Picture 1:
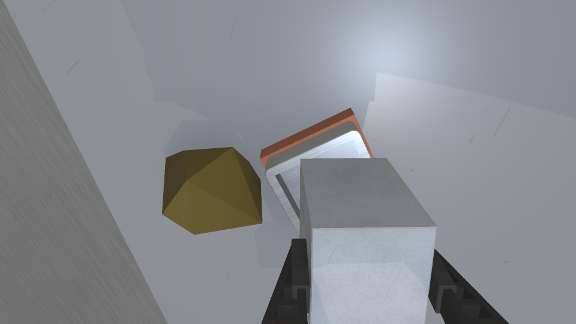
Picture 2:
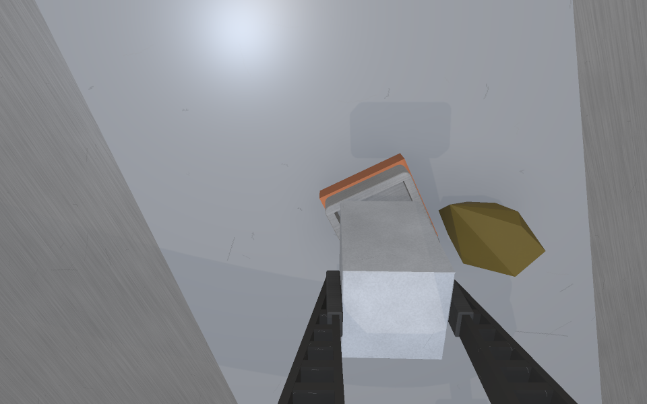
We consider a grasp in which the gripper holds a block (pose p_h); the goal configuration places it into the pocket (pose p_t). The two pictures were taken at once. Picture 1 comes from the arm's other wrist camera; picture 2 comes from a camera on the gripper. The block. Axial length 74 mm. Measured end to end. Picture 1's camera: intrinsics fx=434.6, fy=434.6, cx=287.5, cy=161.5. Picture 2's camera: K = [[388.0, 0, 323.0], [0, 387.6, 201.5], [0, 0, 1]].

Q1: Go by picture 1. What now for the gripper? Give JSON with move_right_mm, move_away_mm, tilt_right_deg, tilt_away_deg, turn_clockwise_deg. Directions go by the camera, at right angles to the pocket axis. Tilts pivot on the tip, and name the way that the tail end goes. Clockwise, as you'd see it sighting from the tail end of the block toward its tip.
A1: {"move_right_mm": -4.9, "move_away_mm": -0.4, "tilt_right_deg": -2, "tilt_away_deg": 1, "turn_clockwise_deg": -26}
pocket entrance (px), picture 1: (330, 192)
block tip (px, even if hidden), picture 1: (341, 197)
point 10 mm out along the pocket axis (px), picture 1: (332, 200)
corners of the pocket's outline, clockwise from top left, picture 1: (274, 175), (352, 139), (384, 209), (310, 240)
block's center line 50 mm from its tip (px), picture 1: (358, 246)
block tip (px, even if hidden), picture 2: (377, 235)
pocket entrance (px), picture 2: (383, 228)
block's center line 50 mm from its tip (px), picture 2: (387, 284)
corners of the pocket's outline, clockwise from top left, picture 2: (333, 212), (403, 180), (431, 243), (364, 271)
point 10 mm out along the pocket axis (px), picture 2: (386, 235)
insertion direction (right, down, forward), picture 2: [0.00, -0.35, 0.94]
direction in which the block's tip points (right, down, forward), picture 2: [0.03, -0.38, 0.93]
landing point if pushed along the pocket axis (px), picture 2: (375, 229)
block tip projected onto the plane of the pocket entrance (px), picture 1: (339, 191)
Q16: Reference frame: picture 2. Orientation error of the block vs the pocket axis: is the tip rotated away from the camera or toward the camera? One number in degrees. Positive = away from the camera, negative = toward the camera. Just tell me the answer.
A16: -1.3
